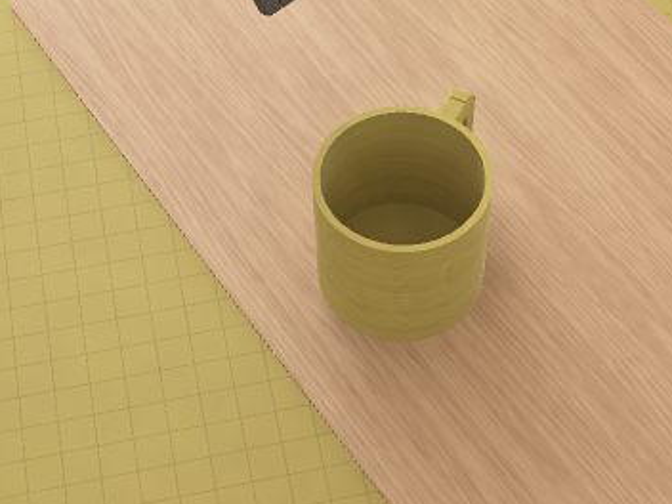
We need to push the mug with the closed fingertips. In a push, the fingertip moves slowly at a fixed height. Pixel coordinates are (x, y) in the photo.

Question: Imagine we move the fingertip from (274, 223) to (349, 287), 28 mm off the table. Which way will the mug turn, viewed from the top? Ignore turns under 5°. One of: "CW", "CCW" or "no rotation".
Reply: CCW
